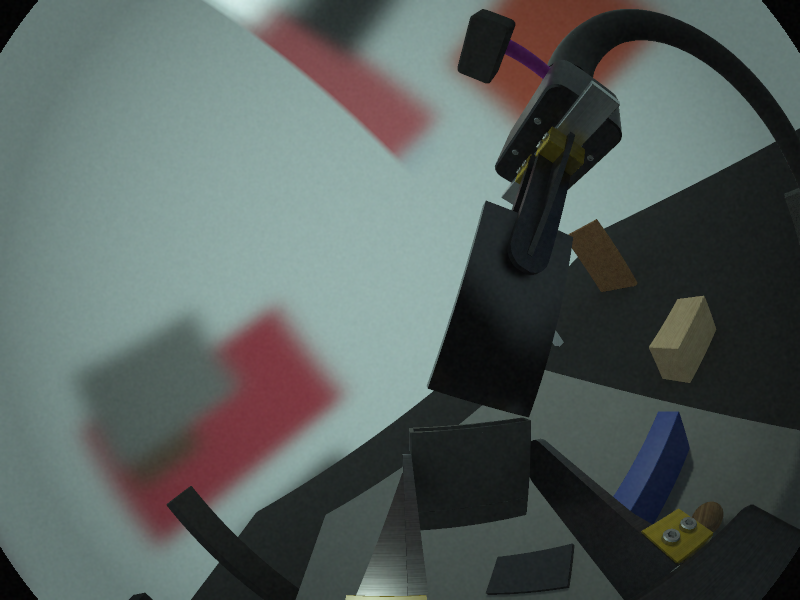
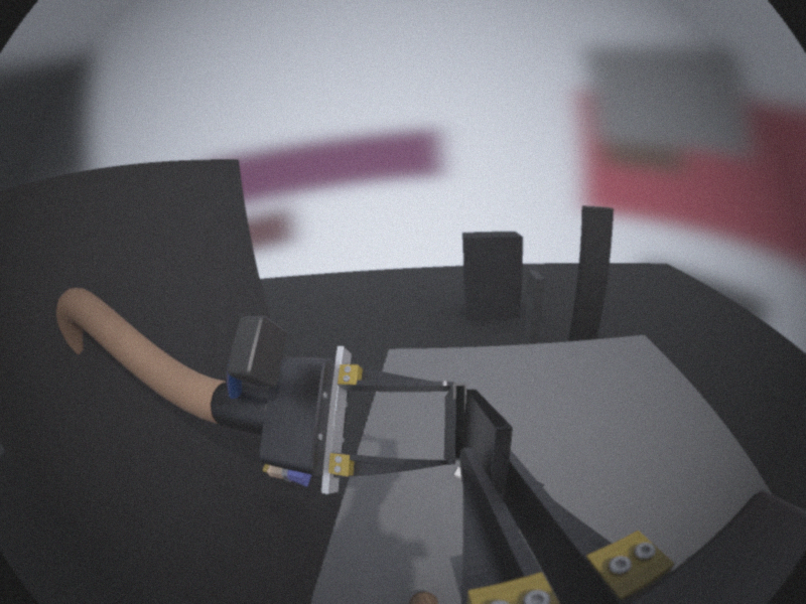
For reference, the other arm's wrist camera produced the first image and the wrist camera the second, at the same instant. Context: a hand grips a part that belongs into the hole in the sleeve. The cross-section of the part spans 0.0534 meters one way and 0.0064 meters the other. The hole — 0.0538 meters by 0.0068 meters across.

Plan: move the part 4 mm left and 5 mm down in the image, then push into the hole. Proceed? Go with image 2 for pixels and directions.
Not yet. That move goes the wrong way. Tilt the part's tail end 6 deg right and 20 deg up in the image, pivoting on its tip. Move the part 4 mm left and 5 mm up in the image. Then guide it straight in.
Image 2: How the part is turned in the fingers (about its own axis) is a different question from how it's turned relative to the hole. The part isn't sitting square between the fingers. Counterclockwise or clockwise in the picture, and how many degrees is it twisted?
Clockwise, 6°
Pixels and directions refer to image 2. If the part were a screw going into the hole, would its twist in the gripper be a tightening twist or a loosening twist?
It would be a tightening twist of 6 degrees.
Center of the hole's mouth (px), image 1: (471, 426)
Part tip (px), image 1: (479, 403)
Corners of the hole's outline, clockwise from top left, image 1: (412, 428), (521, 418), (527, 420), (413, 431)
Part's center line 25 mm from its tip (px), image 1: (495, 354)
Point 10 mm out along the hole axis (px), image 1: (471, 405)
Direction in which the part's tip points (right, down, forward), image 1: [-0.33, 0.94, -0.13]
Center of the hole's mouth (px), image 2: (460, 421)
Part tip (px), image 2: (468, 426)
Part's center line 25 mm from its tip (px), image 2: (473, 437)
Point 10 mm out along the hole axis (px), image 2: (462, 419)
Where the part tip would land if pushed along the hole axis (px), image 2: (466, 428)
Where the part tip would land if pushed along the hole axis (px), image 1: (479, 423)
